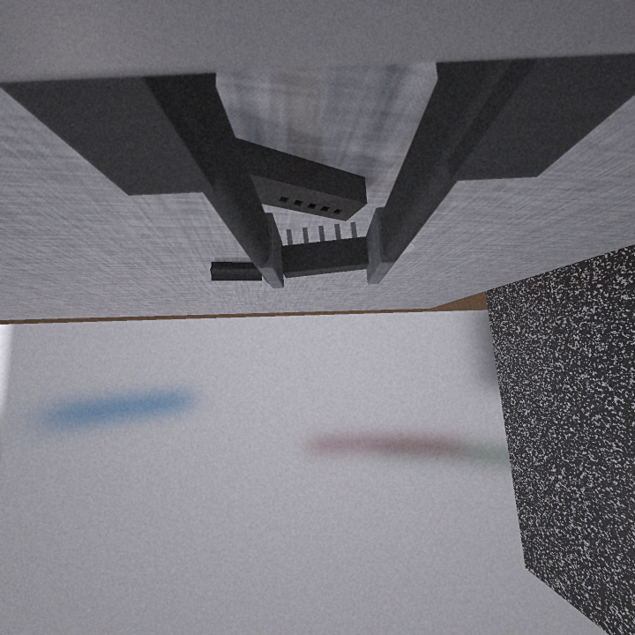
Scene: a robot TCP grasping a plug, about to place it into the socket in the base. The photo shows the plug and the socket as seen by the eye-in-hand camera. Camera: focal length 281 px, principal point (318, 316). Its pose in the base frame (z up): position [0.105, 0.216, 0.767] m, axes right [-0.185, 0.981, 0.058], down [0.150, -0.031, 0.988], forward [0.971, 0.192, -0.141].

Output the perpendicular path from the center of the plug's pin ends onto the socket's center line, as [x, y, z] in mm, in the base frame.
[7.8, -2.1, 0.0]
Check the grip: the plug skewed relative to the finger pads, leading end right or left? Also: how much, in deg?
left, 4°
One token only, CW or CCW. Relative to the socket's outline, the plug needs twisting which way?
CW
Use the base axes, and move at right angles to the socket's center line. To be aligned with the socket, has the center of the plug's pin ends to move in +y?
no
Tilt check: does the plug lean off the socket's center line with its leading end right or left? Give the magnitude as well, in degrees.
left, 3°
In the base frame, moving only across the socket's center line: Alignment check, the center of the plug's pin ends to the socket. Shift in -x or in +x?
+x
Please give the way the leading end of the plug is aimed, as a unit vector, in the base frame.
[-0.01, -0.06, -1.00]
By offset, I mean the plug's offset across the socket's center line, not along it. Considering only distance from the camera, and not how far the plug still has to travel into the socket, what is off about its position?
It is too close to the camera
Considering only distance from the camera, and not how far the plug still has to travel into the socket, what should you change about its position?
Move it farther from the camera
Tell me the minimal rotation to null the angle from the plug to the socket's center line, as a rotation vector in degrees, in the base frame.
[3, -1, 0]
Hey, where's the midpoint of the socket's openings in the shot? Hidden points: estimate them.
(312, 206)
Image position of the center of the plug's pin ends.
(320, 226)
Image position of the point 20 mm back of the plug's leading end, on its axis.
(325, 265)
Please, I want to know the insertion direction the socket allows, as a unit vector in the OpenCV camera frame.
[-0.06, -0.99, 0.14]
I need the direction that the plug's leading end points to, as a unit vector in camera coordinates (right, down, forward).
[-0.11, -0.99, 0.12]
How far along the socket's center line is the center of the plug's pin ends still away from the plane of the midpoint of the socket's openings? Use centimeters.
1.53 cm
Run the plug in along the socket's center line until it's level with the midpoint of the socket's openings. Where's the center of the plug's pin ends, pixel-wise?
(319, 198)
